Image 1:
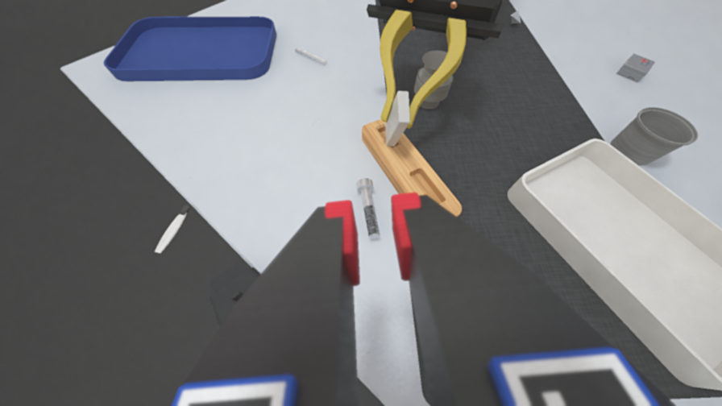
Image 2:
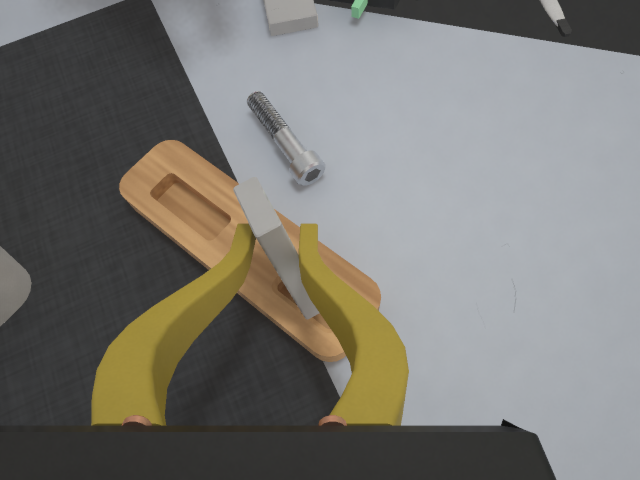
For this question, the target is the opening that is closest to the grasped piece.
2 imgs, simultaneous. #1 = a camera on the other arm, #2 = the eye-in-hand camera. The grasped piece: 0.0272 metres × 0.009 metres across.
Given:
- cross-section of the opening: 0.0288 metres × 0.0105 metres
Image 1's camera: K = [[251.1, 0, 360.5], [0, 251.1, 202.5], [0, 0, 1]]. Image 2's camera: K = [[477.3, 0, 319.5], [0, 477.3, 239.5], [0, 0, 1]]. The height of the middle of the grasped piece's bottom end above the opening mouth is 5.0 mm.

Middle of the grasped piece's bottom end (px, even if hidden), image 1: (389, 133)
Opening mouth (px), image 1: (388, 135)
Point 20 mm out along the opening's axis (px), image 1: (390, 120)
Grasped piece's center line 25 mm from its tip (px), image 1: (396, 121)
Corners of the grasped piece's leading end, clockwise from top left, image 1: (385, 121), (393, 121), (394, 146), (386, 145)
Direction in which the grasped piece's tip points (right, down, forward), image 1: [-0.11, 0.16, 0.98]
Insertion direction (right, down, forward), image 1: [-0.02, 0.49, 0.87]
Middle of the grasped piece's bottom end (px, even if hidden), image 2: (304, 290)
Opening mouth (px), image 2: (309, 297)
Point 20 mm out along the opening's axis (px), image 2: (305, 281)
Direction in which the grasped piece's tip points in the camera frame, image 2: [0.28, 0.62, 0.73]
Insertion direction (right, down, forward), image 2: [0.06, 0.40, 0.91]
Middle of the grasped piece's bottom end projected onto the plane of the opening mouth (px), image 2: (305, 293)
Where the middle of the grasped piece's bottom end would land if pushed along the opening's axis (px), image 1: (389, 137)
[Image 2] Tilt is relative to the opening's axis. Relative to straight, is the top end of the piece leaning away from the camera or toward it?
It leans 19 degrees away from the camera.
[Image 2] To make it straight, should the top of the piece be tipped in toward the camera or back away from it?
It should be tipped 19 degrees in toward the camera.
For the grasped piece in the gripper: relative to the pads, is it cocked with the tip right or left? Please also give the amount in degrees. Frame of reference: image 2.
Right, 16 degrees
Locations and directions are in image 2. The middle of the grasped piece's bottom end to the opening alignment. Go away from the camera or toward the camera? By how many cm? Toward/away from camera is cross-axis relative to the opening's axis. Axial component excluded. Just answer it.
Toward, 0.22 cm
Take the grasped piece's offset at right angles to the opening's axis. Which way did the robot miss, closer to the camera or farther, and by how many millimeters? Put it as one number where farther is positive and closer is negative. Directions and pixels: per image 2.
+2.2 mm
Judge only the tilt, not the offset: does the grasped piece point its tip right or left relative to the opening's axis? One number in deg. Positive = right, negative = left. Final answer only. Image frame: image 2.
8
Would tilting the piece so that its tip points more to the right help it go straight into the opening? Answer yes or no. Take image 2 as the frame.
no
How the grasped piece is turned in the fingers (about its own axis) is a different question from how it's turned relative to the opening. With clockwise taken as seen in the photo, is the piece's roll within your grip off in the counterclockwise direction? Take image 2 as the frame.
Yes
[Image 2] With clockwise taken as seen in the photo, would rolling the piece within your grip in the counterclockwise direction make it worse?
Yes
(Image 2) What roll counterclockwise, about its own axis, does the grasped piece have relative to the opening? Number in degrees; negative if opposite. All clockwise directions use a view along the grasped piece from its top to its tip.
-25
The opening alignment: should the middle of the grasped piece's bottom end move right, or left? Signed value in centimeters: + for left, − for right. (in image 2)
-0.14
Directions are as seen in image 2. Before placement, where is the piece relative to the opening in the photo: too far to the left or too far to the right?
It's too far to the left.
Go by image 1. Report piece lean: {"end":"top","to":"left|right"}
{"end":"top","to":"right"}
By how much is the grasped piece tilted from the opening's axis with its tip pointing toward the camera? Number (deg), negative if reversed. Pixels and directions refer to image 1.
-19
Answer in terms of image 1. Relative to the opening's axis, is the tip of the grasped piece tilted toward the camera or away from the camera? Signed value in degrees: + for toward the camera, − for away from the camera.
-19
